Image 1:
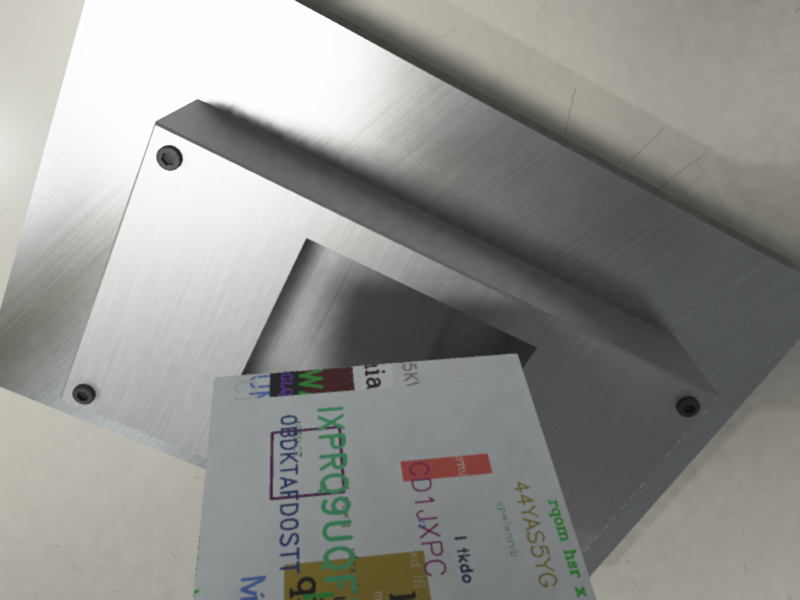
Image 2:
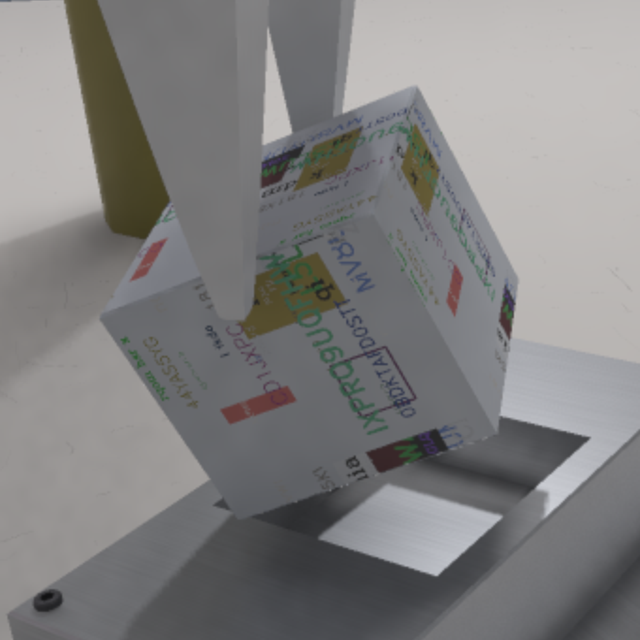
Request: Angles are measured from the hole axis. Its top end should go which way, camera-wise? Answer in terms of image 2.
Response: Away from the camera.

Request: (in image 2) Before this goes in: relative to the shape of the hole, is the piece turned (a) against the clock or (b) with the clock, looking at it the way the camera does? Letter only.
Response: a

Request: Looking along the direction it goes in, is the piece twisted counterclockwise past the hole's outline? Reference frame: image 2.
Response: Yes.

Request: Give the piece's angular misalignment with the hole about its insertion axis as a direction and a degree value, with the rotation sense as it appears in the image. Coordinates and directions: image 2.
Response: anticlockwise 27 deg

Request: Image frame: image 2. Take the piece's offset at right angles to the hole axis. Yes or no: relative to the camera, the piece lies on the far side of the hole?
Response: No

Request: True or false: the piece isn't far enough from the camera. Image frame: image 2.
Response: True

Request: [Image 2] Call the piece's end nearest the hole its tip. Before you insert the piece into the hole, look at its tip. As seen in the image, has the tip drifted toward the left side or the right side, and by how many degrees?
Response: The right side, 21 degrees

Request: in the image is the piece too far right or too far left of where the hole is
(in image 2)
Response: too far left

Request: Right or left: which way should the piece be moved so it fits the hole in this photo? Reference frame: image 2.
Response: right
